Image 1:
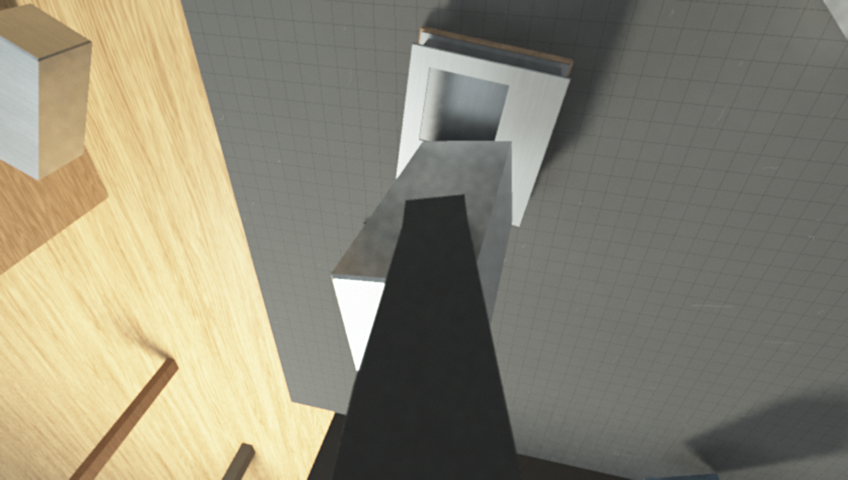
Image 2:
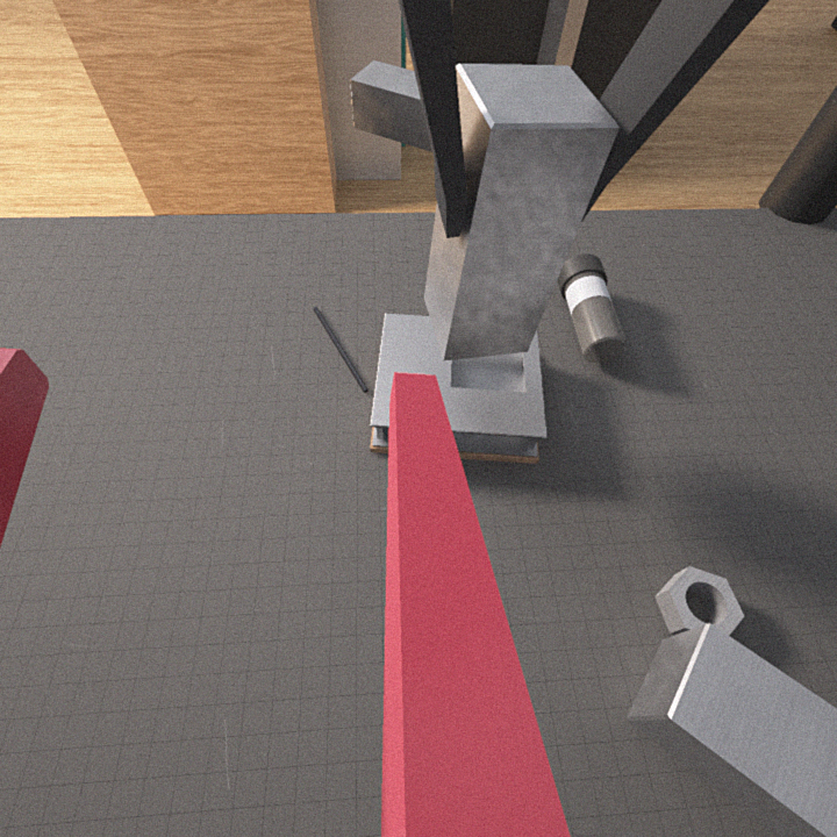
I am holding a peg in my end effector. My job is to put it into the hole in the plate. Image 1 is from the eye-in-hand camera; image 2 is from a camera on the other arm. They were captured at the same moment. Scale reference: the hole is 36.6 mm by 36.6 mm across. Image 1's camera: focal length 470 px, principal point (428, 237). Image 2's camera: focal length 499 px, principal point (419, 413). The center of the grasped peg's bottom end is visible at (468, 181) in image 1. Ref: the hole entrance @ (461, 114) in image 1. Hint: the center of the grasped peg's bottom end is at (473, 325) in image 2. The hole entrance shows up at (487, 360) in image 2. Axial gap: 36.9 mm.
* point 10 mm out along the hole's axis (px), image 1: (457, 123)
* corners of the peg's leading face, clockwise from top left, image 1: (425, 142), (509, 142), (510, 217), (433, 214)
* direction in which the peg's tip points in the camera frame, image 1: [0.25, -0.54, 0.80]
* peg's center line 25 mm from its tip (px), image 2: (485, 280)
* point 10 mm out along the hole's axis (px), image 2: (490, 347)
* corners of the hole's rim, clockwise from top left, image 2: (452, 330), (522, 335), (526, 392), (450, 387)
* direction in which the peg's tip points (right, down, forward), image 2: [-0.10, 0.57, 0.82]
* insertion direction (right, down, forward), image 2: [-0.03, 0.54, 0.84]
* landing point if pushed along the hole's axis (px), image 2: (464, 377)
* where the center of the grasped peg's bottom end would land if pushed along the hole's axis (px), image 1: (480, 142)
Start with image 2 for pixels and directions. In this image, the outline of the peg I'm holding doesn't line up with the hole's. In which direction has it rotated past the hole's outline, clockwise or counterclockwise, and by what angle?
Counterclockwise, 15°.
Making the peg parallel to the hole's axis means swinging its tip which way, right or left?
right
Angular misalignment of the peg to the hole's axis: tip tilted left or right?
left
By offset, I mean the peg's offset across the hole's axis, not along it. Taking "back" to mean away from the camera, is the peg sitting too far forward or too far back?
too far forward
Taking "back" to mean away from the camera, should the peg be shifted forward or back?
back
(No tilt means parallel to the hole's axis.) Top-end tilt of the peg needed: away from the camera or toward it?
The top end needs tilting 3° toward the camera.
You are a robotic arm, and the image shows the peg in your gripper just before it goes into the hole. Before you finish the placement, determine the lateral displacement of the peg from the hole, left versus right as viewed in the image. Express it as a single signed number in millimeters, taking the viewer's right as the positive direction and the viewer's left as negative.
-9.5 mm
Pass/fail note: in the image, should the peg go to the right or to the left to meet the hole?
To the right
